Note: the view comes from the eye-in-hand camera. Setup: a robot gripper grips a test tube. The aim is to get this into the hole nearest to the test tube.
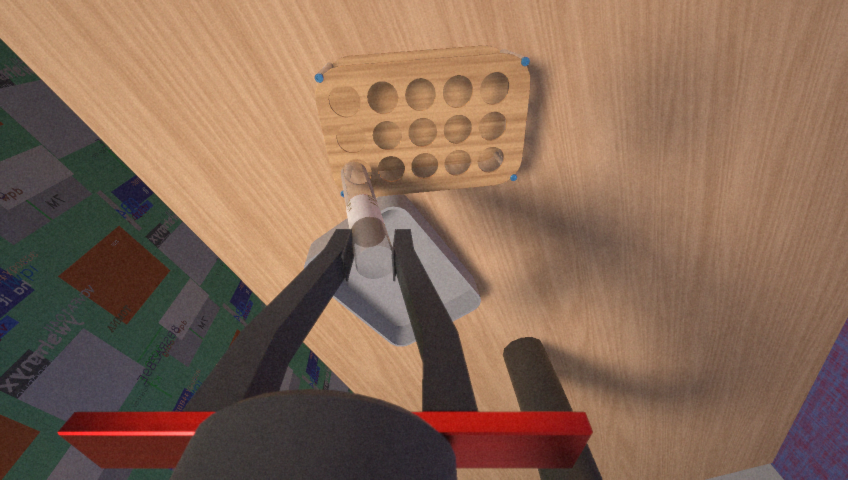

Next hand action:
Tilt the test tube's rear end 9 degrees left and 3 degrees away from the camera, pivoting on its tip. Shift the test tube 2.3 mm right and 0.9 mm toward the camera. Then push it straight in.

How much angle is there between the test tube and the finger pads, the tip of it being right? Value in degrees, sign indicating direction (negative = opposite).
-15
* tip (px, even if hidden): (354,173)
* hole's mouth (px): (357,172)
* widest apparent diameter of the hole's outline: 28 px
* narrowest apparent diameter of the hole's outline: 25 px
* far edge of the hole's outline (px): (355,184)
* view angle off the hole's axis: 24 degrees
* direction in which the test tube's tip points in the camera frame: [-0.26, -0.54, 0.80]
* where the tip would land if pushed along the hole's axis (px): (354,172)
